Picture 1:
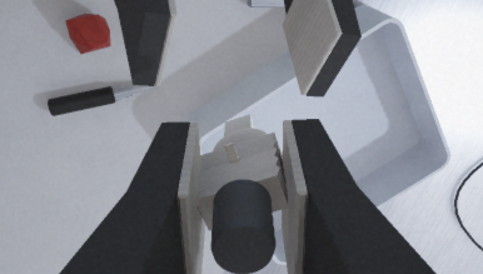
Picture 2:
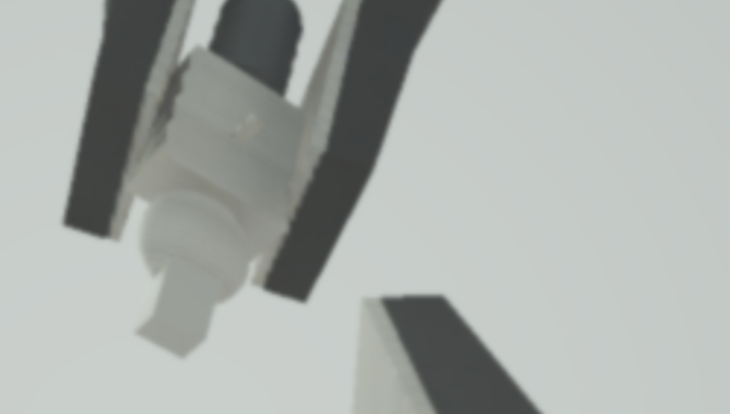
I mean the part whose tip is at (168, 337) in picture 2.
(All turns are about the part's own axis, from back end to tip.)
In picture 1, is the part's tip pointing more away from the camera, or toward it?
Away
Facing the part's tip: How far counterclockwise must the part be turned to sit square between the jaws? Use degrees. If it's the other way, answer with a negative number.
18
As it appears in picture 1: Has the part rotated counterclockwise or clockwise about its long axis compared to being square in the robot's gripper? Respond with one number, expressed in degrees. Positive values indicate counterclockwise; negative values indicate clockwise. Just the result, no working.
18
